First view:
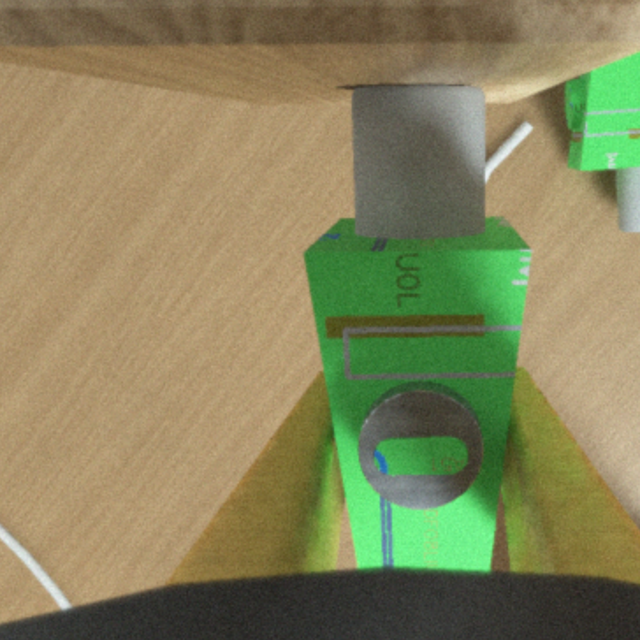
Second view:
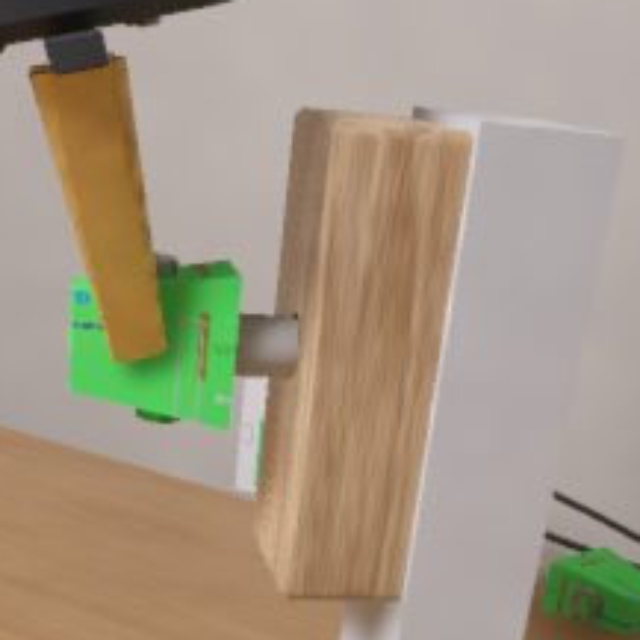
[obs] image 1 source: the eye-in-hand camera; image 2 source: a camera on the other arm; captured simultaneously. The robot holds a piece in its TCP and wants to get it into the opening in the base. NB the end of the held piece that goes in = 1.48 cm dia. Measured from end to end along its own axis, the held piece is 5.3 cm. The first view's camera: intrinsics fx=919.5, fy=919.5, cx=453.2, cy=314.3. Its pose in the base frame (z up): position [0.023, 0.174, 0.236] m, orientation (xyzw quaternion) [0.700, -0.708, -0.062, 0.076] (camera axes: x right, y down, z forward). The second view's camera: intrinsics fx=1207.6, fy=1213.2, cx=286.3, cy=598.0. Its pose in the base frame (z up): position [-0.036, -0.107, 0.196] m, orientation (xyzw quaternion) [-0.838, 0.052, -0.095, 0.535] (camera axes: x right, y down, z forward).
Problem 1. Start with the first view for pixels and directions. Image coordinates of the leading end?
[418, 88]
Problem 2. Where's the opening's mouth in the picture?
[404, 87]
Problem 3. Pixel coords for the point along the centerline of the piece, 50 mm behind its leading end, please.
[425, 512]
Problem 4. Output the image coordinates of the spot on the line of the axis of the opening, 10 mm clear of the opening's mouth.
[406, 179]
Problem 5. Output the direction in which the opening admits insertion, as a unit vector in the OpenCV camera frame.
[-0.01, -0.98, -0.19]
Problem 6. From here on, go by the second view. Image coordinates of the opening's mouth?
[293, 344]
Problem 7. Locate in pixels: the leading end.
[293, 348]
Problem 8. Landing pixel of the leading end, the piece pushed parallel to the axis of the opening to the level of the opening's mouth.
[294, 348]
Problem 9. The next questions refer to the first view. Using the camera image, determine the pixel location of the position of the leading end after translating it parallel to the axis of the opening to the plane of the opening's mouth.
[418, 87]
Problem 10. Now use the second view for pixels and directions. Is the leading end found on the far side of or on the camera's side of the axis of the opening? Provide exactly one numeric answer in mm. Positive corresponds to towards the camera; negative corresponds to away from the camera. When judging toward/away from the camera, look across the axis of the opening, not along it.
1.3
